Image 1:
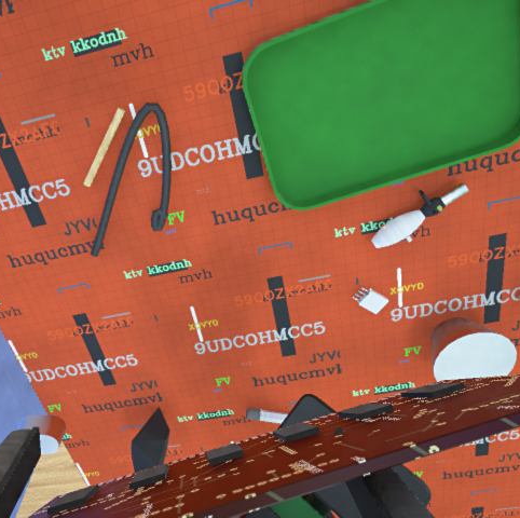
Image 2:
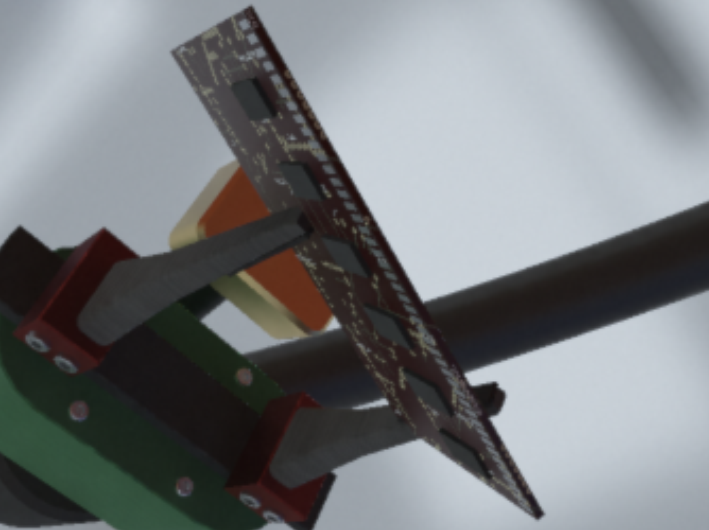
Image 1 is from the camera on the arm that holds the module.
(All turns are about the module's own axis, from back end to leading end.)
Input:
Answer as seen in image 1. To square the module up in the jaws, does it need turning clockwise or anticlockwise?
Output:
Clockwise
